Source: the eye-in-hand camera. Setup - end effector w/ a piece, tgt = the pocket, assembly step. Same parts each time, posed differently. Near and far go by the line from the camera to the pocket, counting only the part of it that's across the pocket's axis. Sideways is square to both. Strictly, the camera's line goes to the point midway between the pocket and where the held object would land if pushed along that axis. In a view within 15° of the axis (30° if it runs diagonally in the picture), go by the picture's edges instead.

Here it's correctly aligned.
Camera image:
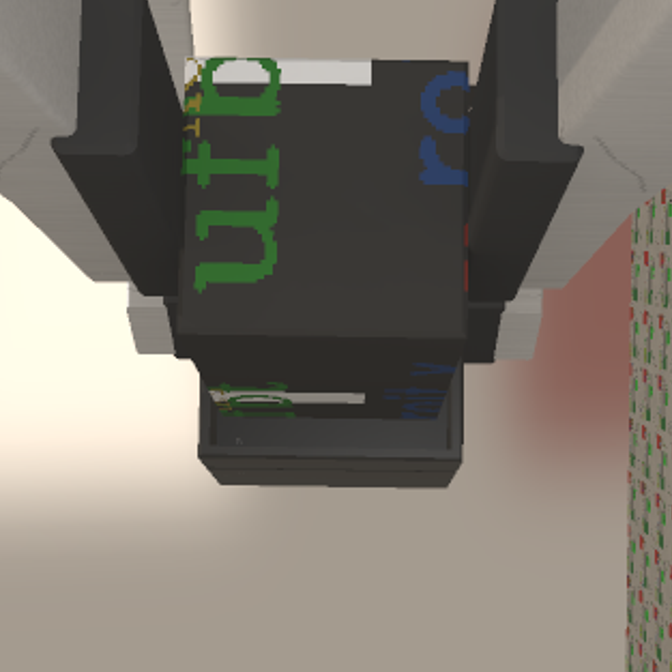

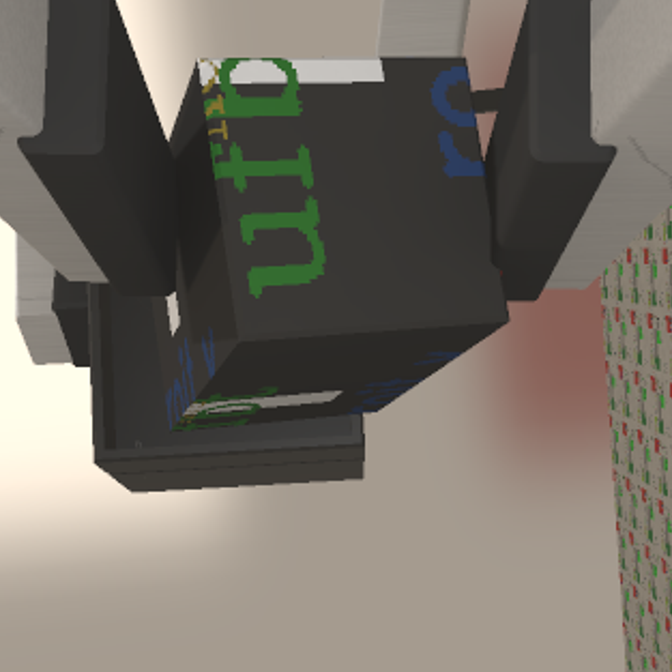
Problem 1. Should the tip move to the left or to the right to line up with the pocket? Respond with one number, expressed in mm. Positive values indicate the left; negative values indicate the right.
+4.4
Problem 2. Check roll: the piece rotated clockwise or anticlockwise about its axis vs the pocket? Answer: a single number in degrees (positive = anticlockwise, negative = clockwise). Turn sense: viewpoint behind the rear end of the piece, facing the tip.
+5.4
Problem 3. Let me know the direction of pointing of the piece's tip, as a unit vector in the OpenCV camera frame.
[-0.29, 0.13, 0.95]

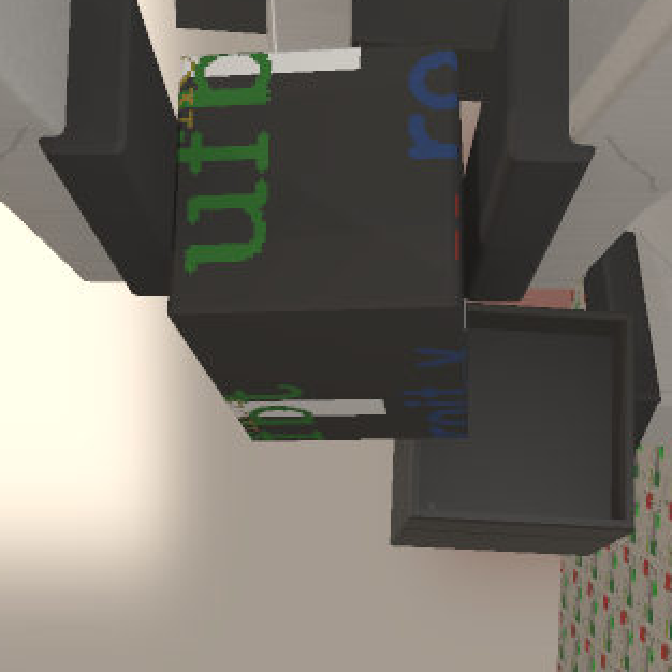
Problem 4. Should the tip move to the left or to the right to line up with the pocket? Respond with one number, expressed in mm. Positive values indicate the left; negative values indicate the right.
-23.4
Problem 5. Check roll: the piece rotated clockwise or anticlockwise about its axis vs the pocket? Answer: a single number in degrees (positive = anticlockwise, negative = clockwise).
+1.7
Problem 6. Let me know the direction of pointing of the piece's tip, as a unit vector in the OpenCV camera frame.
[0.11, 0.23, 0.97]

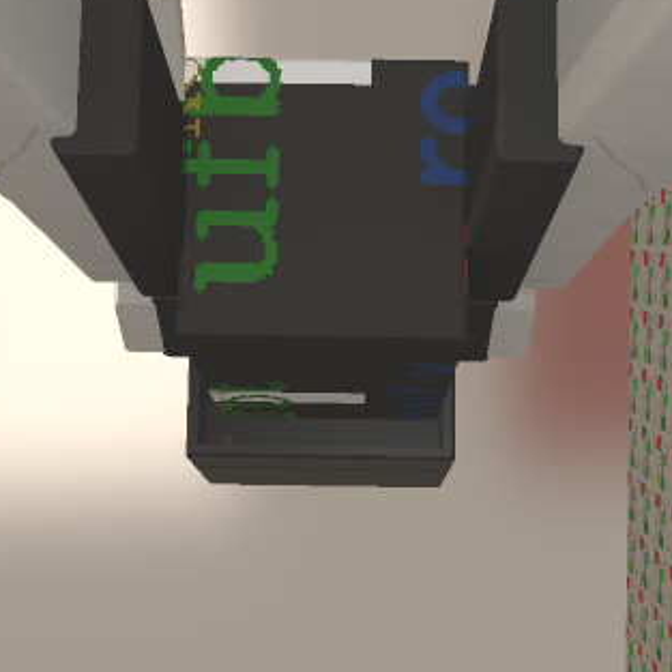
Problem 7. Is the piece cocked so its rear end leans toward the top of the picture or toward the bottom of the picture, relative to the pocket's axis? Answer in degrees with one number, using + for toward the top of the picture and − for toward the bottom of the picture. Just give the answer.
0.0
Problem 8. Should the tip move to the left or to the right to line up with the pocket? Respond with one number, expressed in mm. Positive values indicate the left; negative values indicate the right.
+1.2
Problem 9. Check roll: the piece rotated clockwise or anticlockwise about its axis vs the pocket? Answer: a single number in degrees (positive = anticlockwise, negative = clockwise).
0.0
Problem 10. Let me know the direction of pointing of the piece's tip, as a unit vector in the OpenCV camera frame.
[0.00, 0.11, 0.99]

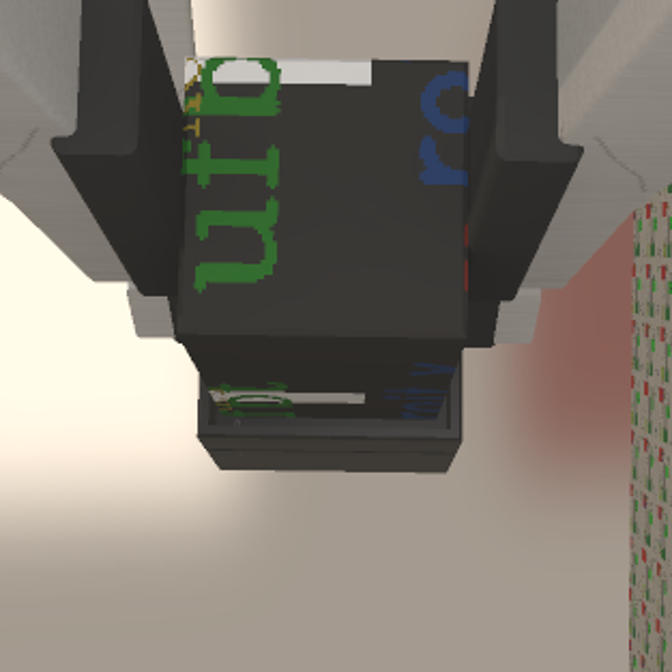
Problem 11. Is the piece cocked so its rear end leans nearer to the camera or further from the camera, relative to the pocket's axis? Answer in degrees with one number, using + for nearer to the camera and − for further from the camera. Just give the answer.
+0.6
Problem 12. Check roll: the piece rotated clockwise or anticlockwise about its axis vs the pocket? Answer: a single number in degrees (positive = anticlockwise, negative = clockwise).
0.0
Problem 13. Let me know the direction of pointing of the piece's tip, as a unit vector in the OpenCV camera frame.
[0.00, 0.11, 0.99]

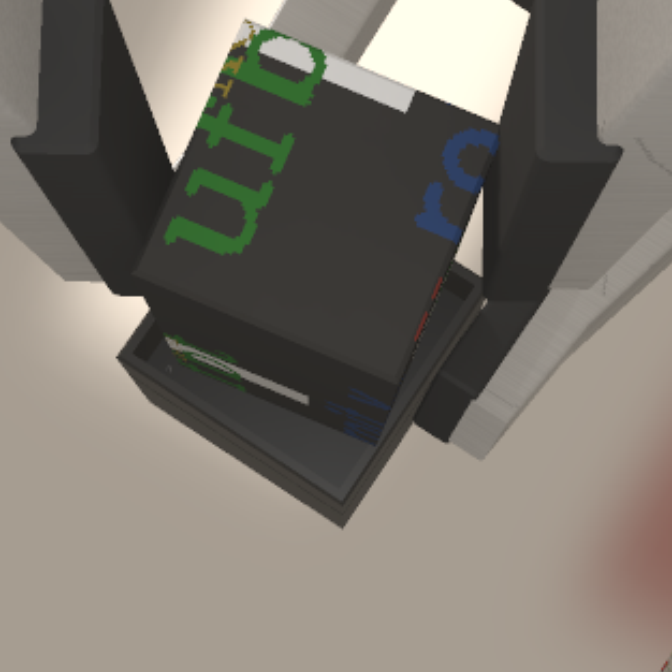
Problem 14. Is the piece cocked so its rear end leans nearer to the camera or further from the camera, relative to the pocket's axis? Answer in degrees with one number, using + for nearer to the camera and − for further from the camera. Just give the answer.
+2.0
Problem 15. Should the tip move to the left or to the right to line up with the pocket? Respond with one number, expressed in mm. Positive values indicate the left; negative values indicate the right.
+1.8
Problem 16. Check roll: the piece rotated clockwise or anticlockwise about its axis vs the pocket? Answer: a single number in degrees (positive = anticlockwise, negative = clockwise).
+10.8
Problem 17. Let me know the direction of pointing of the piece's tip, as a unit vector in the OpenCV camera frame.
[-0.03, 0.09, 1.00]

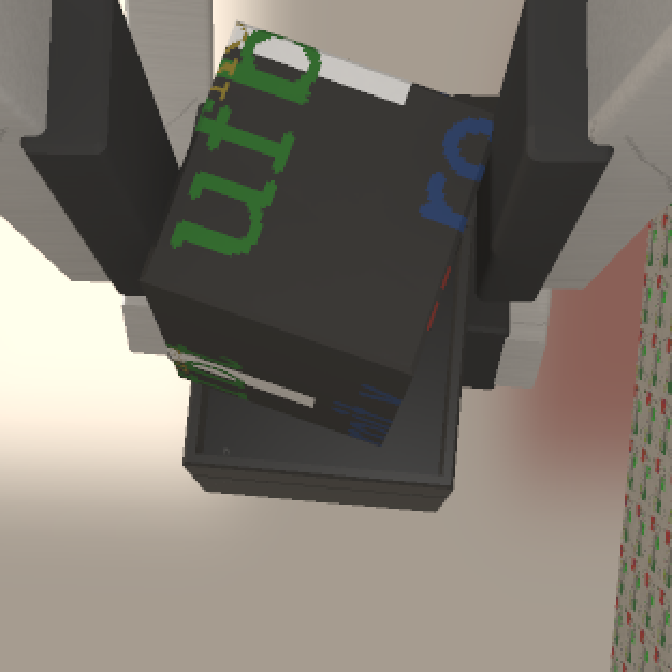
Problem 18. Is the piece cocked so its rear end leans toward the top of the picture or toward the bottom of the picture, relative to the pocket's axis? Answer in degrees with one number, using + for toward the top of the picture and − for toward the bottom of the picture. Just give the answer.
-0.1
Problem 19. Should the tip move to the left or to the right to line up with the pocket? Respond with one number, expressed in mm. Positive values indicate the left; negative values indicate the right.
-1.8
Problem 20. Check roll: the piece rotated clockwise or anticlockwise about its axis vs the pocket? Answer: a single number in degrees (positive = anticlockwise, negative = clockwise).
-13.8
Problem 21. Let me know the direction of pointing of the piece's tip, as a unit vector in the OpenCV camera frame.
[-0.05, 0.11, 0.99]

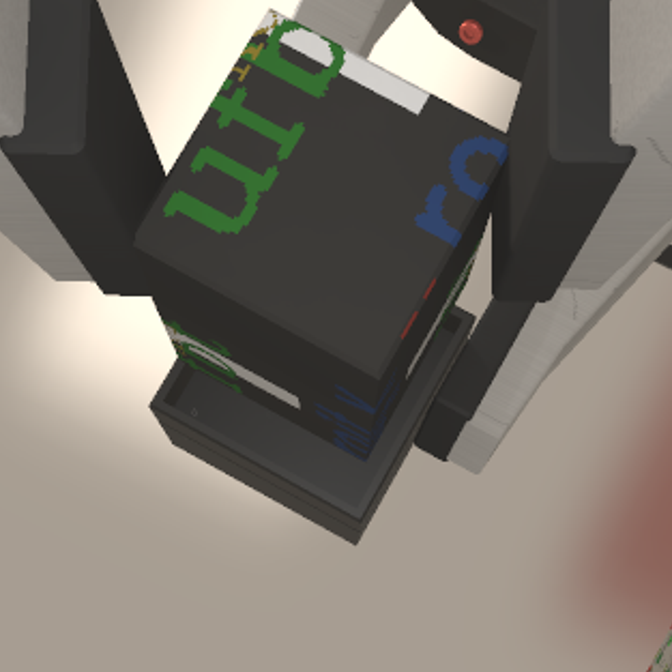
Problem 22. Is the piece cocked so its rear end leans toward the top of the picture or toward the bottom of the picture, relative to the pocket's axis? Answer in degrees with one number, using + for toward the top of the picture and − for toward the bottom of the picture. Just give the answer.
0.0
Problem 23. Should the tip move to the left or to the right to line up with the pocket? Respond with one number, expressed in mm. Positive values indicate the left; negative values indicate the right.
+1.4
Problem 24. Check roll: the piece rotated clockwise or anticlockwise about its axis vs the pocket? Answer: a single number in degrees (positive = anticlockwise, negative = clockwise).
0.0
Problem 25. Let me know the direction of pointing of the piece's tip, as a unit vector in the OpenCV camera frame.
[-0.02, 0.14, 0.99]
